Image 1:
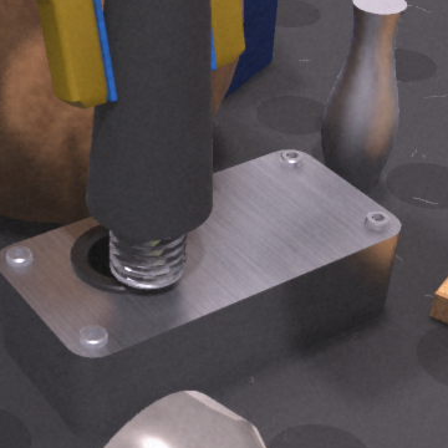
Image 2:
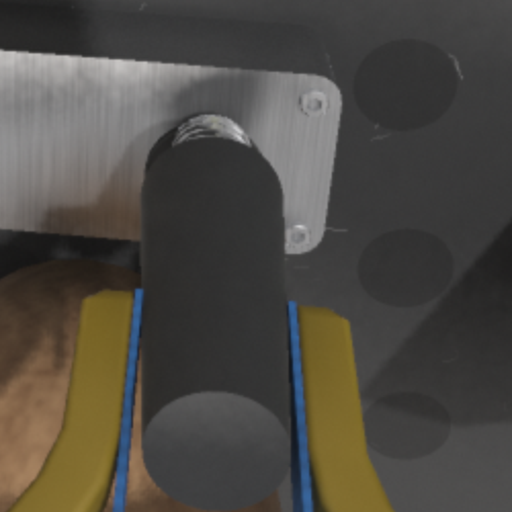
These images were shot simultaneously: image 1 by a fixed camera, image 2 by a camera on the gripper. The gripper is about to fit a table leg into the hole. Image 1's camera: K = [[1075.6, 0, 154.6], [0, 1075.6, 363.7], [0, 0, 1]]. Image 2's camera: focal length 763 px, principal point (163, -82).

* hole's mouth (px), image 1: (128, 252)
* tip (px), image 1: (146, 266)
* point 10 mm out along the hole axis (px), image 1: (127, 213)
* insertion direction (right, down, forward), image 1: [-0.02, 0.74, 0.68]
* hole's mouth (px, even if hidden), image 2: (205, 179)
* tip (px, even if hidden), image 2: (210, 149)
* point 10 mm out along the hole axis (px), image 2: (205, 211)
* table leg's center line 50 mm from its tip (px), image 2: (214, 352)
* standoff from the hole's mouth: 1.7 mm
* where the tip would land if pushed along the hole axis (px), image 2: (210, 144)
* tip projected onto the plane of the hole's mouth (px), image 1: (146, 272)

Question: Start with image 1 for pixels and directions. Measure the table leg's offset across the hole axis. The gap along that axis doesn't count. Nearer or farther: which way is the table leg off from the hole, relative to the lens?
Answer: Nearer

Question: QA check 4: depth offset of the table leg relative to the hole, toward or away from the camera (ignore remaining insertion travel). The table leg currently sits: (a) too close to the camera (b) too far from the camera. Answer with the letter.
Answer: a

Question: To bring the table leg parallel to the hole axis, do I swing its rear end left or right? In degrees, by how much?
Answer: left, 1.2 deg

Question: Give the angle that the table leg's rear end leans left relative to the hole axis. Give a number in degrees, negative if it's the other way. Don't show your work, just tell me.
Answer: -1.2

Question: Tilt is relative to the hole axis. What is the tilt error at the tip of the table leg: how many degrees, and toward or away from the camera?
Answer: 2.2° away from the camera

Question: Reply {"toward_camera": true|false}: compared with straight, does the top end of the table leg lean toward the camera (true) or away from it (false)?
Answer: {"toward_camera": true}

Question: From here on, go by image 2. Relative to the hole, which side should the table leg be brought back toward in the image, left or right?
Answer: Left

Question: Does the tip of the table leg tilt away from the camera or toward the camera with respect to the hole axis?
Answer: away

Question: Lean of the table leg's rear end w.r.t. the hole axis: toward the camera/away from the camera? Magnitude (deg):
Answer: toward, 2.5 deg
